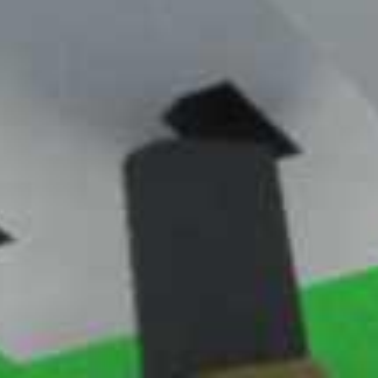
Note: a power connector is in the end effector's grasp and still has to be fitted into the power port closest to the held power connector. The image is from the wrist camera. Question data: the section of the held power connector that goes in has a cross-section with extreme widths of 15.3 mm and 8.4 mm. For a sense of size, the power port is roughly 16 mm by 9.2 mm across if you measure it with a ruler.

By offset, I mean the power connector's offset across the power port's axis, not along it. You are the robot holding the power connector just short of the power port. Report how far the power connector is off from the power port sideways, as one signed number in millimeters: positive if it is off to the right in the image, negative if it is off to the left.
-4 mm

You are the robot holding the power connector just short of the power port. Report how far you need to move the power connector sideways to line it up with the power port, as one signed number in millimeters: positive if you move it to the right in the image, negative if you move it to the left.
+4 mm

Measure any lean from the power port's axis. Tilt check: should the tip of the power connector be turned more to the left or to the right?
right

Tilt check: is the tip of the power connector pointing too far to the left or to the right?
left

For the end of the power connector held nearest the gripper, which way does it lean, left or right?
right

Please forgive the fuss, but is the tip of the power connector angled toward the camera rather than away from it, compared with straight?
Yes
